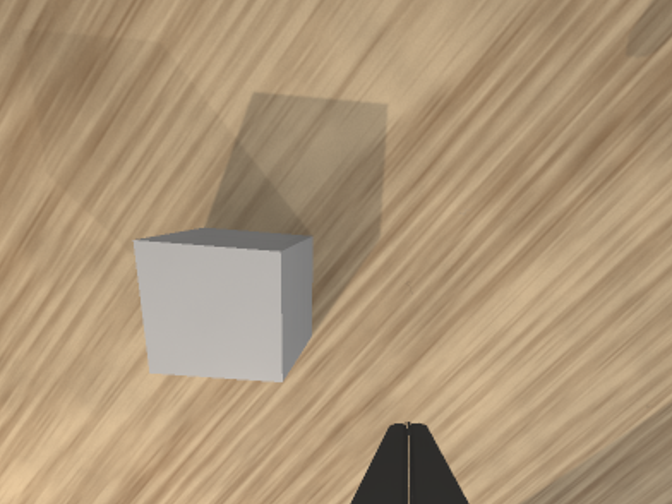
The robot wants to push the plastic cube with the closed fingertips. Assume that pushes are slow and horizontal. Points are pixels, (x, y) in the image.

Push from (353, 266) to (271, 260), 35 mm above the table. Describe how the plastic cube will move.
It slides, and turns counterclockwise by about 20° (seen from above).

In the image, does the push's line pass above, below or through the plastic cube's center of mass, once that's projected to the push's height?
Above it

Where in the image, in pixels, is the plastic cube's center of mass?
(239, 297)

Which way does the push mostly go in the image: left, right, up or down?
left
